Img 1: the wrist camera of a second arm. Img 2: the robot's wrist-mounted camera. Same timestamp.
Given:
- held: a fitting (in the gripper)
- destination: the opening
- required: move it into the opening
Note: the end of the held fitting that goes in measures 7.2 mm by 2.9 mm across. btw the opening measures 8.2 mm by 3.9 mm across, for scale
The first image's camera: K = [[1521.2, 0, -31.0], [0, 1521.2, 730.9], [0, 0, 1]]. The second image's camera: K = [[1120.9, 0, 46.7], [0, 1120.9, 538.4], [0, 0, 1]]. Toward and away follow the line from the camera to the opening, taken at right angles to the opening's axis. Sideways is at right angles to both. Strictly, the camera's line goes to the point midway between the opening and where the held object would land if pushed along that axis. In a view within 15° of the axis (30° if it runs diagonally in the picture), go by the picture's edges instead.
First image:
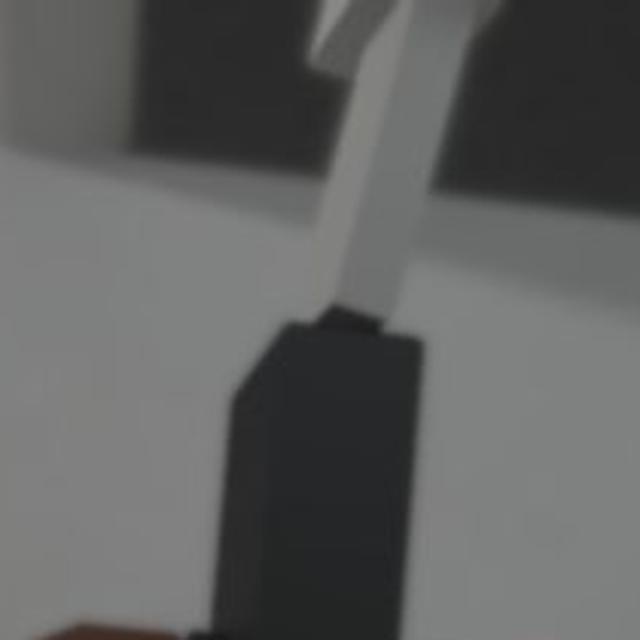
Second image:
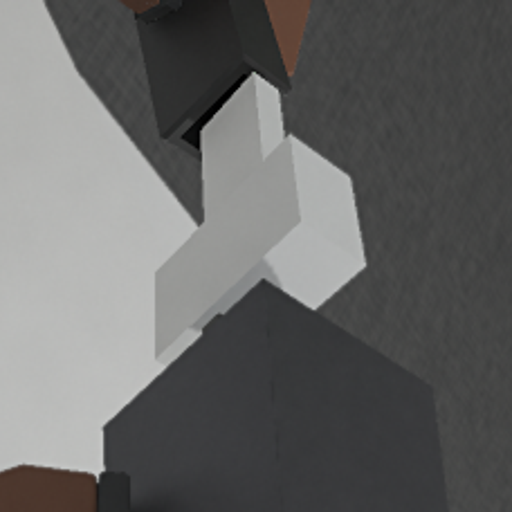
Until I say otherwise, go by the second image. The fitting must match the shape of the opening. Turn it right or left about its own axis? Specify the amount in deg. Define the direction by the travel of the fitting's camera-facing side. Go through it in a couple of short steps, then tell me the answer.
Across its tip, its midline runs from (212,138) to (266,79)
Matched to the opening, that would run from (210,136) to (268,80)
So it's rolled about 4° left
So: 4° right

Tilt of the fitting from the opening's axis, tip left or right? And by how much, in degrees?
6° right

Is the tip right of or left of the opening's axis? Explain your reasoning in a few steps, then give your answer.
Tip at (238,109), opening at (225,116)
Gap along the axis ≈ 0.8 mm
Pushed straight in, it lands at (237,103)
Its miss has a component of 14.5 px right
Scale that way ≈ 11.41 px/mm
Offset = 14.5 / 11.41 = 1.3 mm
So: Right

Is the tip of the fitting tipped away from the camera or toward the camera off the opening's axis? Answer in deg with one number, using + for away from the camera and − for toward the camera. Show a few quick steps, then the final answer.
Tip at (238,109)
30 mm back along its center line: (256,334)
If it were straight, that would be at (307,362)
The difference has a component of 36.8 px toward the camera
At about 8.53 px/mm, that's 36.8 / 8.53 = 4.3 mm
Its back end leans asin(4.3 / 30) = 8° that way, so its tip points away from the camera
So: 8

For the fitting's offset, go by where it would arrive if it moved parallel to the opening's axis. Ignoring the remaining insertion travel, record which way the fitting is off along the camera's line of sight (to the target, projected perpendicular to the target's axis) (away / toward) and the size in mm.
Toward, 0.9 mm

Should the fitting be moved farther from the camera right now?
Yes

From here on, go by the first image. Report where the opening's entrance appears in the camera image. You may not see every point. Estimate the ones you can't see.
(321,363)

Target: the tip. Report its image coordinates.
(334,337)

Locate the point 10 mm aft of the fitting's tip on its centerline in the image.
(387,140)

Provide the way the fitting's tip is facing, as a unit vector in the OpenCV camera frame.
[-0.28, 0.96, -0.10]

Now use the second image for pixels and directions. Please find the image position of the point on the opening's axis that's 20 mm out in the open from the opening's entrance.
(266,273)

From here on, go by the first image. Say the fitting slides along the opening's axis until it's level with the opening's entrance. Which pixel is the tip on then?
(332,353)
